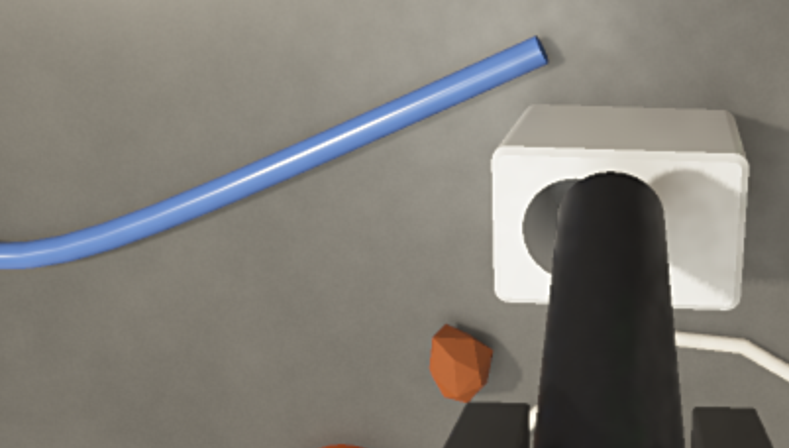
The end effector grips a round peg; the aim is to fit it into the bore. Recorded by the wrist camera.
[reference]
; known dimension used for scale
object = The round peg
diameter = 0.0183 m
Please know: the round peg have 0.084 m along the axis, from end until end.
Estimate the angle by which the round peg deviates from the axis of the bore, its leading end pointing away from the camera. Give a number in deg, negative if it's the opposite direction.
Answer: -10
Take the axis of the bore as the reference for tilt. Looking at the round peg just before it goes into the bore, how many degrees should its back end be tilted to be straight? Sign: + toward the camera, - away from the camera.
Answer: +10°
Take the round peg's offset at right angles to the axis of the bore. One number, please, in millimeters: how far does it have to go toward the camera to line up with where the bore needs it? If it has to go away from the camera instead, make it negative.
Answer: -9.2 mm
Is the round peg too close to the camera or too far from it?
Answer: Too close
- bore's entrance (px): [575, 230]
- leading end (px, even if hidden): [611, 214]
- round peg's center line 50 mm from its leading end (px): [609, 390]
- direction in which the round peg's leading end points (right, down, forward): [-0.01, -0.50, 0.86]
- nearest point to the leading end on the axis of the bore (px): [568, 256]
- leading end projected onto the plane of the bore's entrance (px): [615, 192]
